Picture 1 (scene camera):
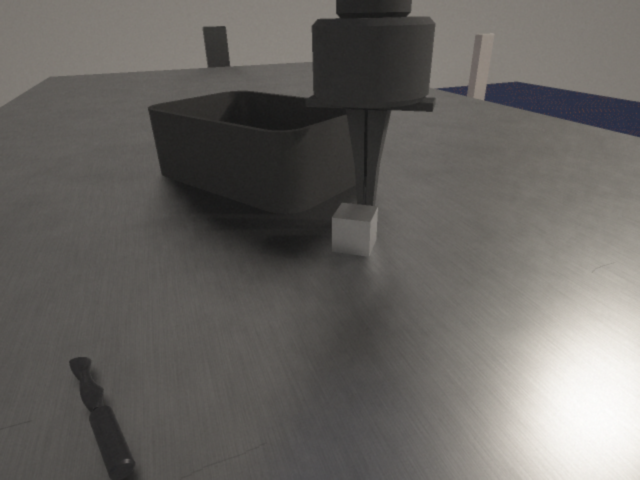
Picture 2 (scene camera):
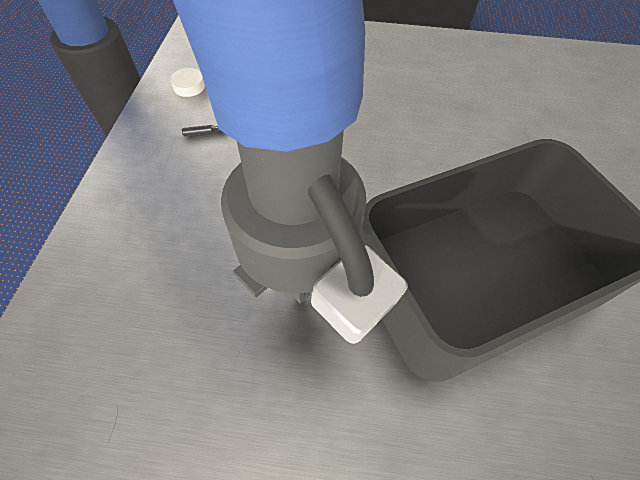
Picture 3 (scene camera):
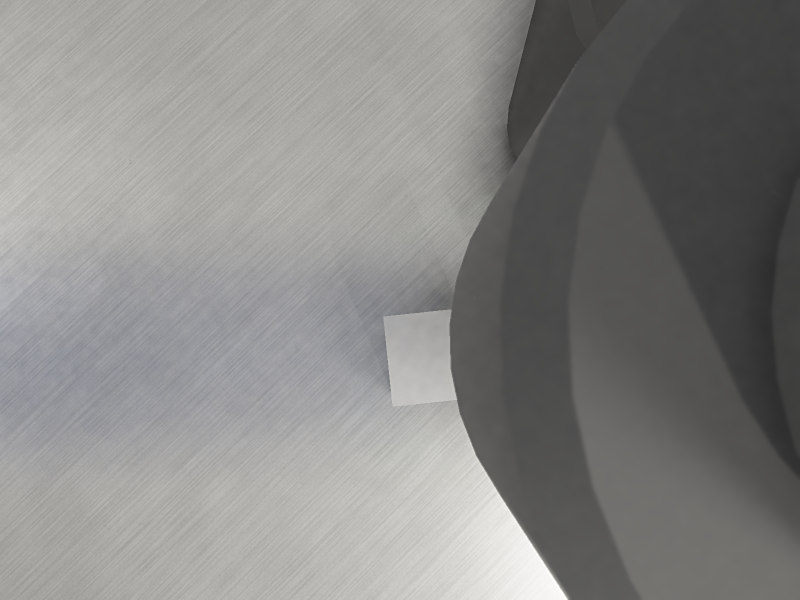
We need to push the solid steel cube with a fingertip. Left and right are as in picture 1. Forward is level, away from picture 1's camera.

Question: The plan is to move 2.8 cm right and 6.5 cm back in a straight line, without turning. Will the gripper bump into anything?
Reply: Yes.
